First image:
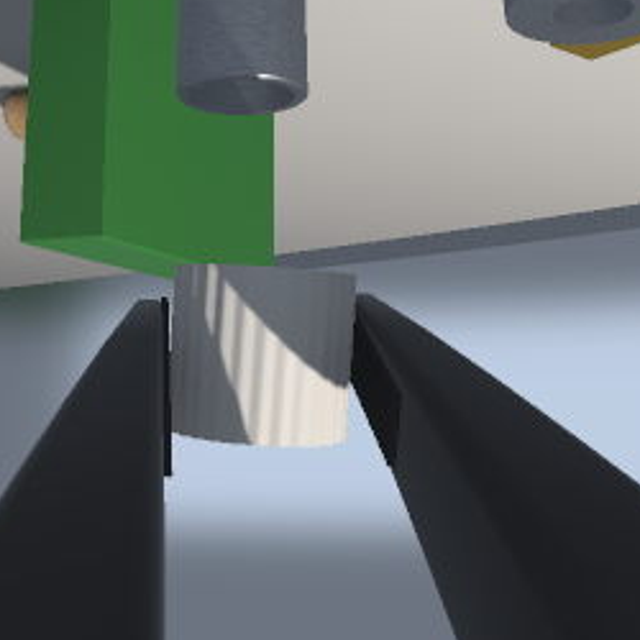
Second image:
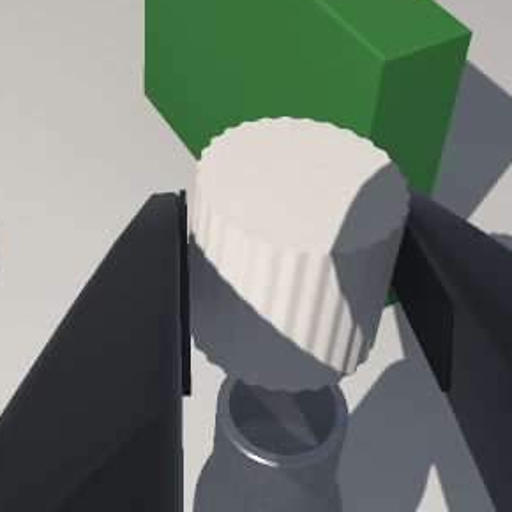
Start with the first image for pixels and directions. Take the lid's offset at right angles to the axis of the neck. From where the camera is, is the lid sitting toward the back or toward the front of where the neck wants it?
front
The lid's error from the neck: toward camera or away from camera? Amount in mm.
Toward camera, 2.7 mm.
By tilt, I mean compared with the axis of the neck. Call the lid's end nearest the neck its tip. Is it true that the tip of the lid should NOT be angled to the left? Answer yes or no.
no
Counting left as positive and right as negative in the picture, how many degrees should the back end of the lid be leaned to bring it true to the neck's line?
-3.2°
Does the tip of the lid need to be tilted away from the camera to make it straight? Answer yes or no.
yes
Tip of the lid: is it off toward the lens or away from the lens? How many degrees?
Toward the lens, 4.7°
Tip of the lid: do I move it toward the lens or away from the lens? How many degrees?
Away from the lens, 4.7°
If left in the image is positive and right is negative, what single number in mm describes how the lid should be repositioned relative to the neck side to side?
+2.9 mm
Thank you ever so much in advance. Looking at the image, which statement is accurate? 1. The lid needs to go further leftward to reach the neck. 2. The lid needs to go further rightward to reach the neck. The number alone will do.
1
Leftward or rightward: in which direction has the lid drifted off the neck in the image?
Rightward
